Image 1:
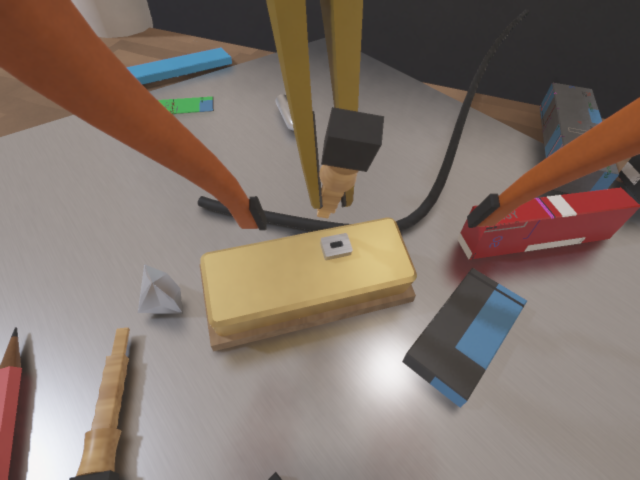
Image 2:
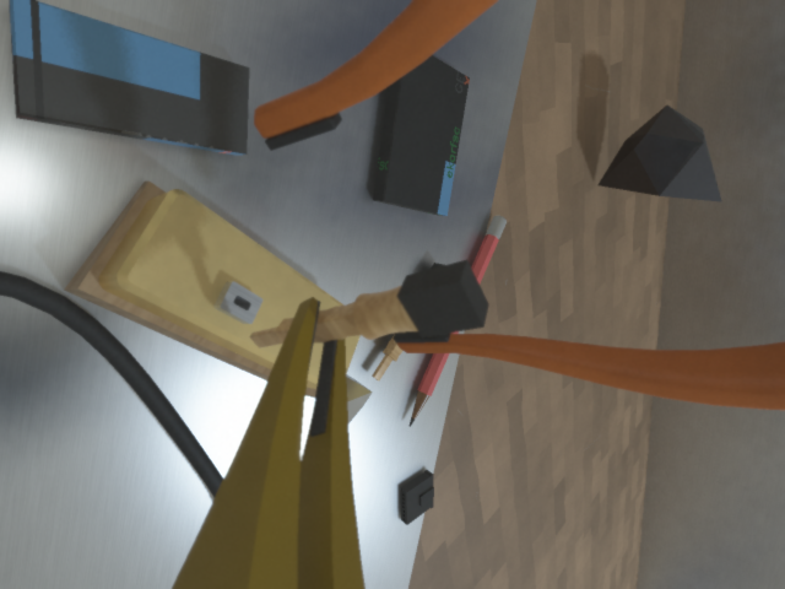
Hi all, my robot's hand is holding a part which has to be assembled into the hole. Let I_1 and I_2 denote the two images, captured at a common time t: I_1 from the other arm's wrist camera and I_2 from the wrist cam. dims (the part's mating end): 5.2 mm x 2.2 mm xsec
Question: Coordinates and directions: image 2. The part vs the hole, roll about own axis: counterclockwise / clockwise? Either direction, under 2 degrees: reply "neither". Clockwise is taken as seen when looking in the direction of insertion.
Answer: clockwise
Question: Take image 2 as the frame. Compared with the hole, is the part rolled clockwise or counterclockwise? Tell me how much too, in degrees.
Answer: clockwise, 21 degrees
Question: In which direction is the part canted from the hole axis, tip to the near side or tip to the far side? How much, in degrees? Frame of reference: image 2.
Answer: near side, 8 degrees
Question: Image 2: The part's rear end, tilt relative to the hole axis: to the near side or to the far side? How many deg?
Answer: far side, 8 degrees
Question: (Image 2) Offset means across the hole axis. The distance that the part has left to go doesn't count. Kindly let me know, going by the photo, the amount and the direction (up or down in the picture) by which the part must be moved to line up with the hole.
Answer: Up, 11 mm
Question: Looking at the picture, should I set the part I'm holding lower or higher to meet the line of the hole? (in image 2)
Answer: higher
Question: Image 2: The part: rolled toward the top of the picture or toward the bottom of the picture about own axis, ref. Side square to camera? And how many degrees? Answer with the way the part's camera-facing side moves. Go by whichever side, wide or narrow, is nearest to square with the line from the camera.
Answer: down, 35 degrees
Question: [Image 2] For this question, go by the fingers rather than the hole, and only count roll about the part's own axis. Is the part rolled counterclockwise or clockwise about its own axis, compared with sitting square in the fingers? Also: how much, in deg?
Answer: clockwise, 14 degrees
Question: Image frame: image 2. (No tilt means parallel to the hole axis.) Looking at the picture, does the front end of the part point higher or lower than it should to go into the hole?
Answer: lower
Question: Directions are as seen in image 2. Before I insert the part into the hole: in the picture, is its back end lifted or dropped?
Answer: Lifted
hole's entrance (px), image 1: (336, 244)
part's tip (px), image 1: (322, 215)
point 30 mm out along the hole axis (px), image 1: (347, 208)
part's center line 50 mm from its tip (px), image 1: (342, 164)
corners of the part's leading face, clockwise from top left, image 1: (317, 212), (329, 213), (328, 218), (316, 217)
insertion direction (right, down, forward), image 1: [-0.10, 0.45, 0.89]
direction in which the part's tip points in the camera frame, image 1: [-0.11, 0.23, 0.97]
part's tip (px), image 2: (256, 340)
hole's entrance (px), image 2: (242, 303)
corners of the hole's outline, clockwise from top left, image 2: (236, 294), (251, 303), (247, 311), (232, 302)
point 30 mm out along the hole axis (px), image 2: (300, 302)
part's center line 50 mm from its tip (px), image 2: (394, 310)
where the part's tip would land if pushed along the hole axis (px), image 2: (239, 338)
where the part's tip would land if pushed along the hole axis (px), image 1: (320, 226)
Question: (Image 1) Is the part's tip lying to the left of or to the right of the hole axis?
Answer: left
